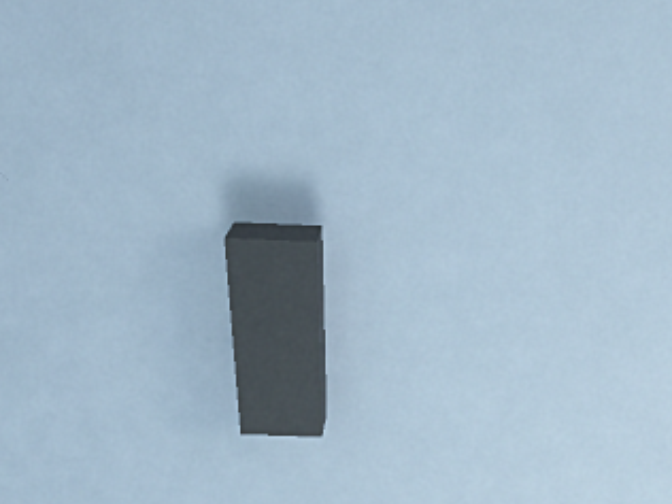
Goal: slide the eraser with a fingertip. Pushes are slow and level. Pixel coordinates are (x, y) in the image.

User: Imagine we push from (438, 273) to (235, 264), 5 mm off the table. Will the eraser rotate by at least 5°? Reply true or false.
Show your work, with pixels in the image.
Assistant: In the image, it goes mostly left.
The center of mass is at (279, 334).
The push's line passes above the center of mass.
Pushing left, above the center of mass, turns it counterclockwise.
Answer: true
